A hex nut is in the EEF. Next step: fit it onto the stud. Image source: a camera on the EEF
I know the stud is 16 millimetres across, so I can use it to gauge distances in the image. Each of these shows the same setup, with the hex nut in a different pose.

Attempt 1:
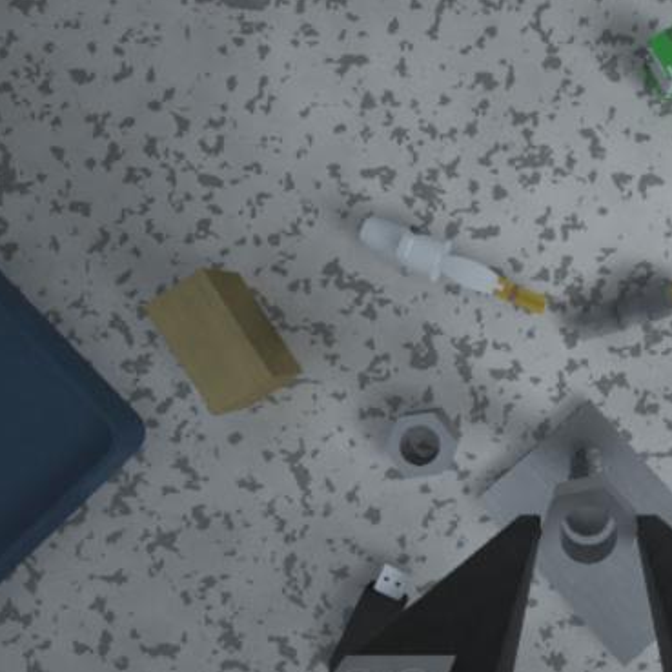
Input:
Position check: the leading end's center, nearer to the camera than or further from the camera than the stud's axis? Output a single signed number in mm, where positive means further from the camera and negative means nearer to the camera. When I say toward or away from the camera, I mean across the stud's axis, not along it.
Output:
0.0

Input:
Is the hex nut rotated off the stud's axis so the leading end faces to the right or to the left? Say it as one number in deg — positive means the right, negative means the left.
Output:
0

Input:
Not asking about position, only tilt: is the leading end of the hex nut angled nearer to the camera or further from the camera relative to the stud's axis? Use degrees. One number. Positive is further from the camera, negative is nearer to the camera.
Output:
0

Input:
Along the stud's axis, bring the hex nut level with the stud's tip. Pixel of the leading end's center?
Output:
[588, 513]

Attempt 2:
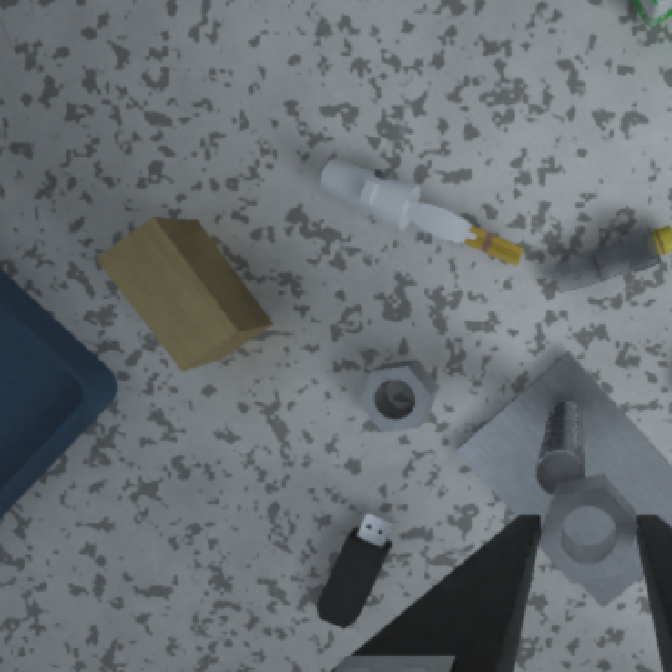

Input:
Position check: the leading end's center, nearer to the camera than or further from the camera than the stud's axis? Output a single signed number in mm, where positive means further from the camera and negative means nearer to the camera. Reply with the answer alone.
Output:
12.4

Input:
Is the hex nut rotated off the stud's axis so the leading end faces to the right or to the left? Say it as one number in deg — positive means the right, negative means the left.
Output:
0

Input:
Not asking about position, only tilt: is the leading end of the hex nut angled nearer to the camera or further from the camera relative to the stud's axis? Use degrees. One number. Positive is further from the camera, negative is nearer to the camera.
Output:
7

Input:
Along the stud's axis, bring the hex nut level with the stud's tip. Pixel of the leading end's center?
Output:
[588, 513]
